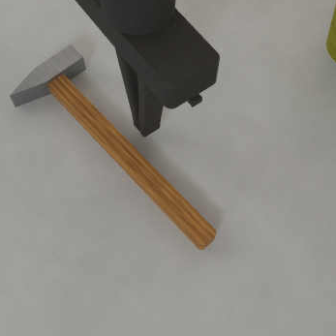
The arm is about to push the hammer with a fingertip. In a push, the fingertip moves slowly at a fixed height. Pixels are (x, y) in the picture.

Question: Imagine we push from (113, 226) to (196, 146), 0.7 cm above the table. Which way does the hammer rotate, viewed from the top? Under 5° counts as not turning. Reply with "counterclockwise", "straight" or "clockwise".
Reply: counterclockwise
